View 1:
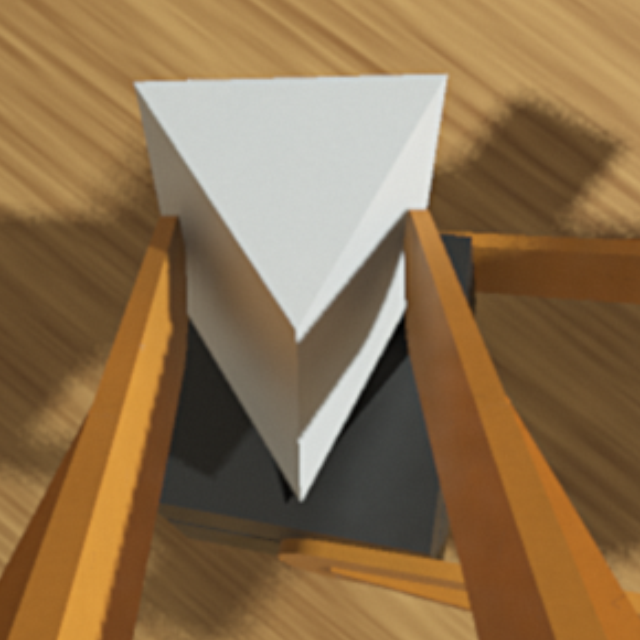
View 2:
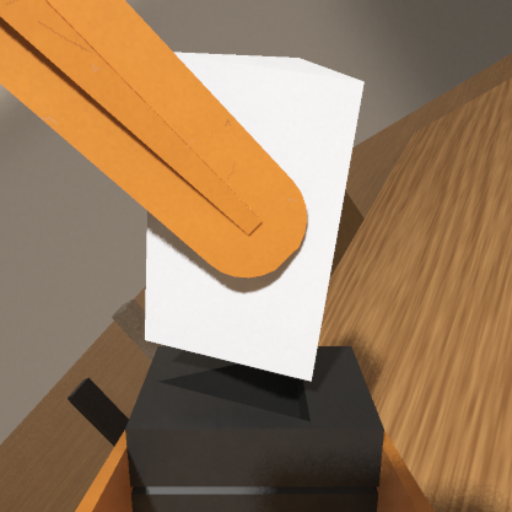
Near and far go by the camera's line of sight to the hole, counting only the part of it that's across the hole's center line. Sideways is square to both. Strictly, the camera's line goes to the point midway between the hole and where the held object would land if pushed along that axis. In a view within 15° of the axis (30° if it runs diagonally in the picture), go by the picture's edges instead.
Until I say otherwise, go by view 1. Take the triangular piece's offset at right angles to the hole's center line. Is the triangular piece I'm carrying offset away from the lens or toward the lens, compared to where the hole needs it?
It's offset toward the lens.
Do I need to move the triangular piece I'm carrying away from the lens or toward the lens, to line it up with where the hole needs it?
I need to move it away from the lens.
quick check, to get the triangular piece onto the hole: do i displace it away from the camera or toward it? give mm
away from the camera, 2.0 mm
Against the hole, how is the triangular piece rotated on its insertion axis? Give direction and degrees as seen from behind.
Anticlockwise 13°
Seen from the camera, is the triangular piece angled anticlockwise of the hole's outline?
Yes
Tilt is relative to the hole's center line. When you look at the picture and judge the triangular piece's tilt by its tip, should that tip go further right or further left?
The tip should go further right.
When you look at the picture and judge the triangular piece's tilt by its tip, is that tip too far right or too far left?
The tip is too far left.
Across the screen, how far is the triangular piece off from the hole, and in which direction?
1.8 mm to the left
